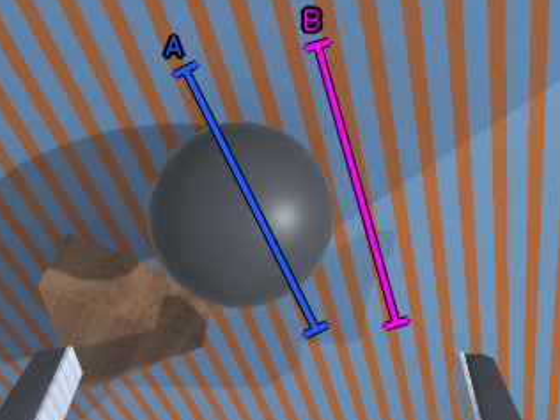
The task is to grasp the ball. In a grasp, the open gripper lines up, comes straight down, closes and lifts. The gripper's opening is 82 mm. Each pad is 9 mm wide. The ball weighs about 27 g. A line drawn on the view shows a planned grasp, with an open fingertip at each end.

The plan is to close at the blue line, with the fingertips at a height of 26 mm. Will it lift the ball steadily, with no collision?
Yes
